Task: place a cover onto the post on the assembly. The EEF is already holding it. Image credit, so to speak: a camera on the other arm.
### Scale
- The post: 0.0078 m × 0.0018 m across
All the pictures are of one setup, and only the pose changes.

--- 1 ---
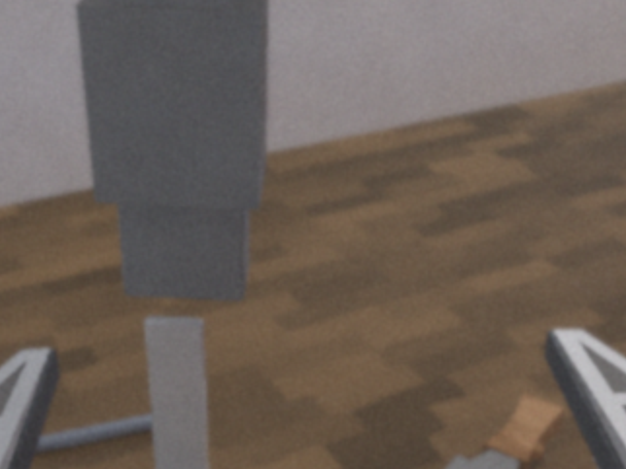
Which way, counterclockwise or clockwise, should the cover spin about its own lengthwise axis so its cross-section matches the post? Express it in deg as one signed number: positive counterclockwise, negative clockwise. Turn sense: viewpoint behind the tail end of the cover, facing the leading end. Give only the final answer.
1
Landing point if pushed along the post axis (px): (189, 318)
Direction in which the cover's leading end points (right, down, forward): [-0.02, 0.82, 0.57]

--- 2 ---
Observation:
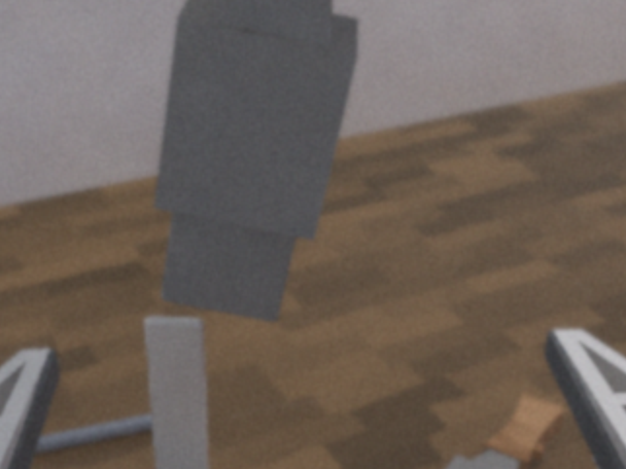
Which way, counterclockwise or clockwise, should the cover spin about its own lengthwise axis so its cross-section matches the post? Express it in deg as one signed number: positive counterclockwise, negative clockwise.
1
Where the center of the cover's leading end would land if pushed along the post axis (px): (223, 319)
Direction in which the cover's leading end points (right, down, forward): [-0.19, 0.79, 0.58]

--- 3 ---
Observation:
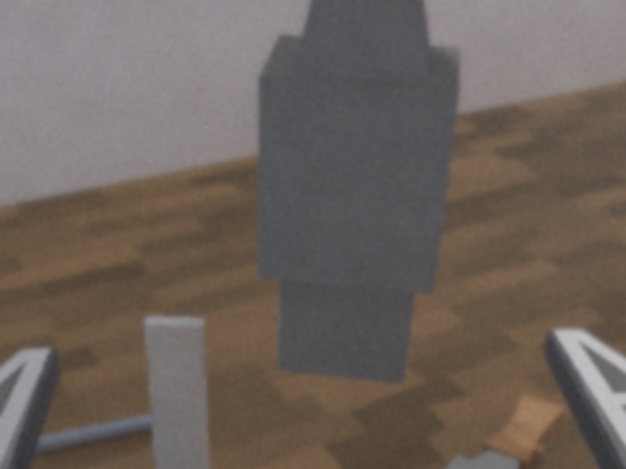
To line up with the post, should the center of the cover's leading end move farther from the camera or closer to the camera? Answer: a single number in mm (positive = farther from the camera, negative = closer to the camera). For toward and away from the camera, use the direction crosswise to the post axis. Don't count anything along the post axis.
12.4
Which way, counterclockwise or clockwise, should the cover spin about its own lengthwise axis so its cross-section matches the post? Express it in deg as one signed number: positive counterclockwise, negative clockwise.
6
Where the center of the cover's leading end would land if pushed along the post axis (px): (342, 375)
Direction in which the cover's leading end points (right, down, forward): [-0.02, 0.81, 0.58]

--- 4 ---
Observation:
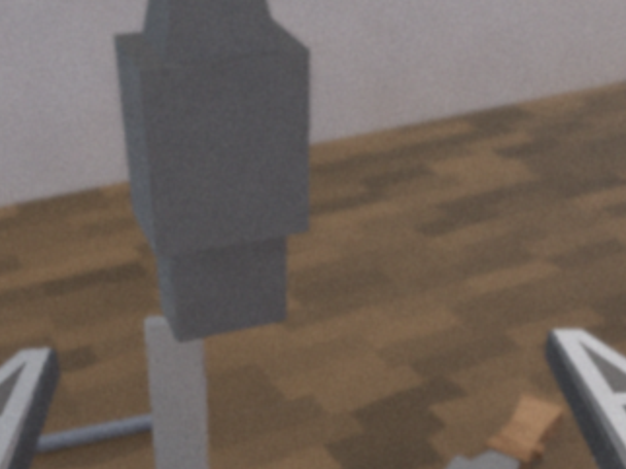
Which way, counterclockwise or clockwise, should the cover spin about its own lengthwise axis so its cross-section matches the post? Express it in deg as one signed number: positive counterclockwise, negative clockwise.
-22
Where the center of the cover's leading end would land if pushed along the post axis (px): (223, 317)
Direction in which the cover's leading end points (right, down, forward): [0.00, 0.82, 0.58]
